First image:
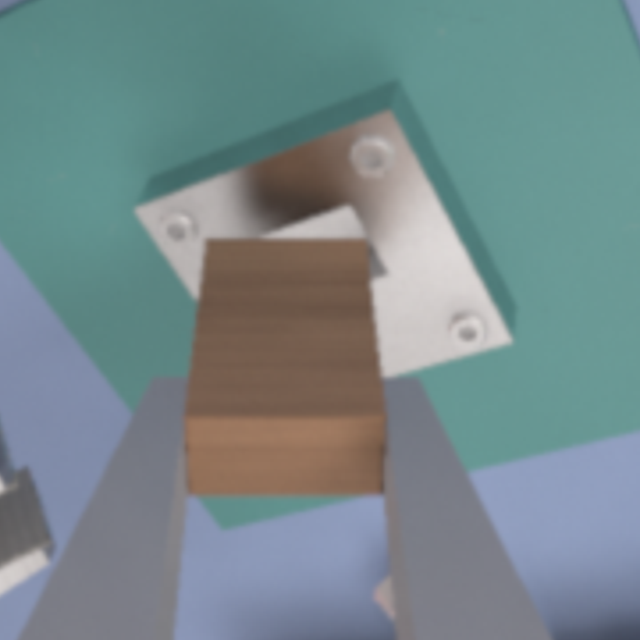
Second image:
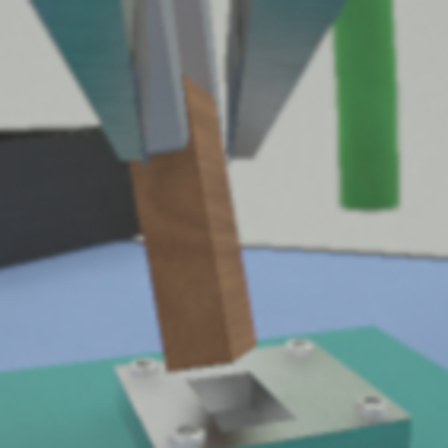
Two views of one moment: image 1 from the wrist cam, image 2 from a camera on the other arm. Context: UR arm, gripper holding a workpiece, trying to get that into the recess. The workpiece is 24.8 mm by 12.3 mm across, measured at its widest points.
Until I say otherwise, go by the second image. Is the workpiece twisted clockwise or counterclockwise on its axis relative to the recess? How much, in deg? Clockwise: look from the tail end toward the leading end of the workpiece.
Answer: 28.1° clockwise
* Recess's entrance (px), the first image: (297, 265)
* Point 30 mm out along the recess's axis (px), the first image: (259, 385)
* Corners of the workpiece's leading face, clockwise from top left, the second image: (166, 374), (200, 354), (258, 346), (233, 364)
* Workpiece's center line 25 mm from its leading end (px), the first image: (285, 353)
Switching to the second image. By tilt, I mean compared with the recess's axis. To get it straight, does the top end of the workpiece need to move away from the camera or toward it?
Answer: Toward
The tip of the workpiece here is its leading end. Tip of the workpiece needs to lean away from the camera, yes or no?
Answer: Yes
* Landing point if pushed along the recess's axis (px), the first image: (295, 244)
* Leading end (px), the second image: (215, 359)
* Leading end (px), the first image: (285, 273)
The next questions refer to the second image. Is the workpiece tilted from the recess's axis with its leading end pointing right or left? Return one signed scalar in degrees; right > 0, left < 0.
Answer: 7.9
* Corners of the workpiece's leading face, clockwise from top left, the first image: (205, 237), (366, 237), (363, 308), (208, 308)
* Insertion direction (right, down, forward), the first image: [0.19, -0.68, 0.71]
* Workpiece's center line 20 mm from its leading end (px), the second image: (197, 253)
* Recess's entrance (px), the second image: (237, 398)
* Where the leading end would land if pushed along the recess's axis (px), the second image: (216, 398)
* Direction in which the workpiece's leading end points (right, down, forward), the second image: [0.17, 0.98, 0.07]
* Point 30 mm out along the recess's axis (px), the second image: (233, 242)
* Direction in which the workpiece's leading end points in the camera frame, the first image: [0.00, -0.55, 0.84]
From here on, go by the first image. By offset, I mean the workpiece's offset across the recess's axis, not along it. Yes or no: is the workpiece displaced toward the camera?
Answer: Yes
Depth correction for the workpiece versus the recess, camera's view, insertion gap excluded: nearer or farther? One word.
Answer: farther
